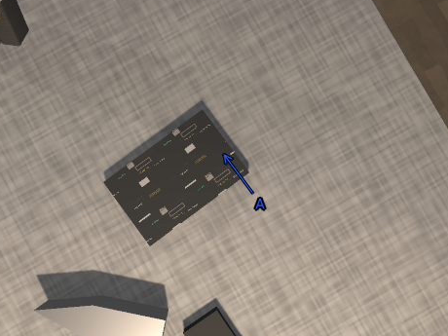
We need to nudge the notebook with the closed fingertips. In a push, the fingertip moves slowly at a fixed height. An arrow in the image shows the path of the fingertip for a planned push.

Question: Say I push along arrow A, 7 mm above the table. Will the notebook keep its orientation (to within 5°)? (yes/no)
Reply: no
